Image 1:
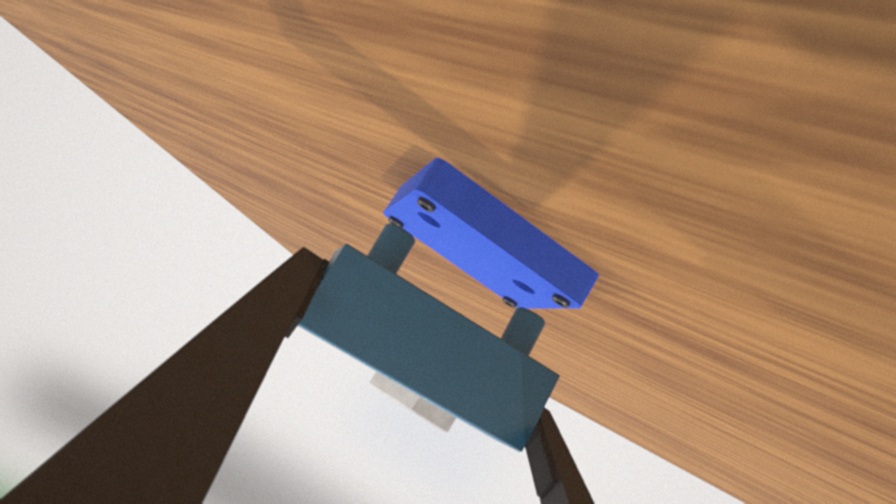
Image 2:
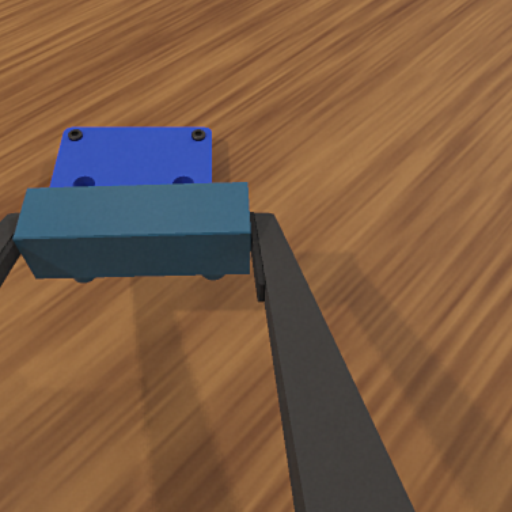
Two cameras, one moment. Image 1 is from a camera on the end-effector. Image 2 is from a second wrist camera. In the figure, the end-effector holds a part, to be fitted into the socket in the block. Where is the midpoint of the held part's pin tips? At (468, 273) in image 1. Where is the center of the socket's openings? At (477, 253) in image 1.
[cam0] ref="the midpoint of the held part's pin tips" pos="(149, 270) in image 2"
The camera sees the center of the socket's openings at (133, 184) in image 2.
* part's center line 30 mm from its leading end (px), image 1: (405, 385)
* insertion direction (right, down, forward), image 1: [0.52, -0.82, 0.22]
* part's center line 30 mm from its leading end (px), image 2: (133, 210)
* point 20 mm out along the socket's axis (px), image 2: (127, 147)
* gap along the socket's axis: 18 mm
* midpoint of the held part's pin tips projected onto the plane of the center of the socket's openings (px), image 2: (154, 300)
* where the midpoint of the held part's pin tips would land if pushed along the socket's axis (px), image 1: (506, 212)

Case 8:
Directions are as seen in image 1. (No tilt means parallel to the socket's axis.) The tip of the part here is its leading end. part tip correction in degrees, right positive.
2.6

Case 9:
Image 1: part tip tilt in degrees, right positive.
-2.6

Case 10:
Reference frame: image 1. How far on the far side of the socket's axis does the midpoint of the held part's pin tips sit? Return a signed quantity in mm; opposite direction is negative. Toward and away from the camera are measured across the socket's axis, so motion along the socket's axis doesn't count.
-50

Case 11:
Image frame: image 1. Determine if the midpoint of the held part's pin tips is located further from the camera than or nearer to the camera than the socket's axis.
nearer

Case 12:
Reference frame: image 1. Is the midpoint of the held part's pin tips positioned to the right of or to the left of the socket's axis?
right

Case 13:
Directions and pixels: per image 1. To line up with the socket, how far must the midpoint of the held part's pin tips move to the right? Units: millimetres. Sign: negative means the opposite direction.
-1

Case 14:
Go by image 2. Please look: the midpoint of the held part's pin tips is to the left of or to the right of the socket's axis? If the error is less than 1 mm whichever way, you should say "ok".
ok

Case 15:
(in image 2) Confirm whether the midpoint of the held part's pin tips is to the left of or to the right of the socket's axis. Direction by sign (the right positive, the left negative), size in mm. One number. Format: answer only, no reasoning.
0
